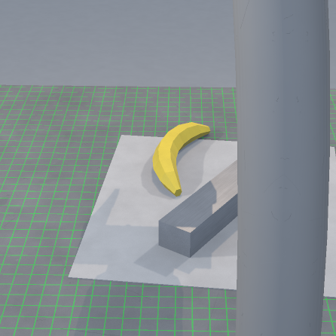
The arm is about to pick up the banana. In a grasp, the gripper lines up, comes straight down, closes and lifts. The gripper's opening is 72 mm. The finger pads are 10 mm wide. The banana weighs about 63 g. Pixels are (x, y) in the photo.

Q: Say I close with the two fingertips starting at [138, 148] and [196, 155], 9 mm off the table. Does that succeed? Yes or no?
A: Yes
